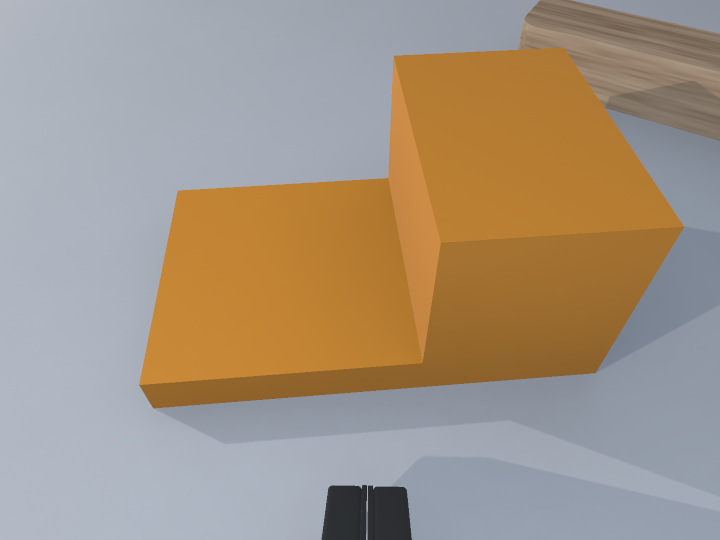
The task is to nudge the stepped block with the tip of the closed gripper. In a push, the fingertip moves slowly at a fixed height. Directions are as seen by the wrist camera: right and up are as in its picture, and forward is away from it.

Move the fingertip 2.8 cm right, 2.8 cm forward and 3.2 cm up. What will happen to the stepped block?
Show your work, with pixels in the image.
The push goes from [367, 510] to [490, 310].
In the image, it goes mostly up.
The center of mass is at [440, 229]. Projected to the push's height, it's at [435, 264].
The push's line passes right of the center of mass.
Pushing up, right of the center of mass, turns it counterclockwise.
Answer: It slides, and turns counterclockwise by about 15° (seen from above).
